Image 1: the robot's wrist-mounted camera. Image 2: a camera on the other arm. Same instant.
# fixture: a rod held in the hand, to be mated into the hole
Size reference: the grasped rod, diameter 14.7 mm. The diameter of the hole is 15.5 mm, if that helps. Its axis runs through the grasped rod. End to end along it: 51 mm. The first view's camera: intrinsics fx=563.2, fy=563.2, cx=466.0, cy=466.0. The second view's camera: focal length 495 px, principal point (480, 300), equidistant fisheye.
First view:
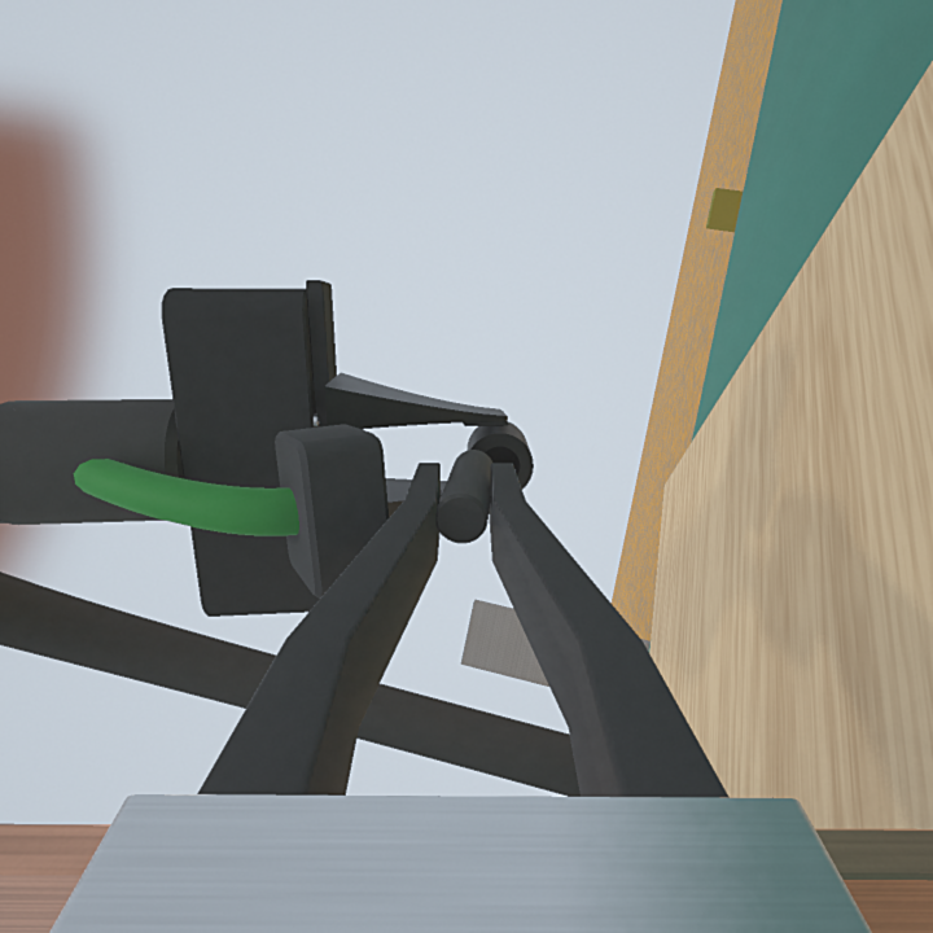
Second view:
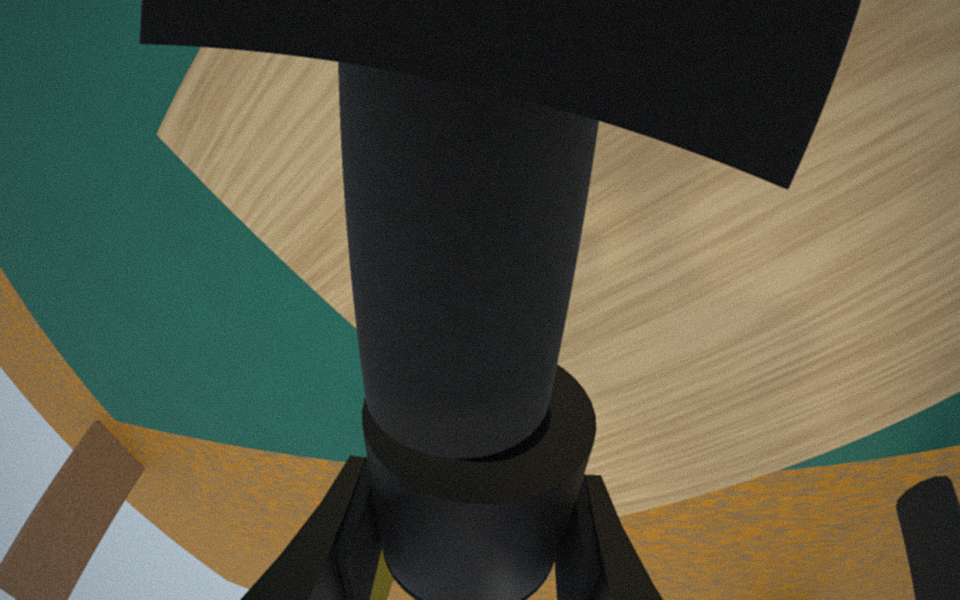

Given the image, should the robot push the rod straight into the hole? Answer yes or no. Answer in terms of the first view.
No. Tilt the rod's back end 3° to the right, pivoting on its leading end. Shift the rod 10 mm to the right and 3 mm away from the viewer. Then slide it straight in.
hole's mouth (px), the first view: (499, 466)
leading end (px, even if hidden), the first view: (473, 469)
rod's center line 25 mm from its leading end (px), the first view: (468, 490)
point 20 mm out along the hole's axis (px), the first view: (501, 482)
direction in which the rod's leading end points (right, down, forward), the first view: [0.08, -0.27, 0.96]
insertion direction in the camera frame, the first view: [0.02, -0.27, 0.96]
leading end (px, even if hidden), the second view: (457, 393)
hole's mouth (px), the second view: (480, 408)
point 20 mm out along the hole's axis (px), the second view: (493, 237)
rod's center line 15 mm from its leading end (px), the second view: (464, 221)
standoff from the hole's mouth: 11 mm
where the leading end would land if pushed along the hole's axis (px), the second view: (454, 475)
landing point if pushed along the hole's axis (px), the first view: (473, 461)
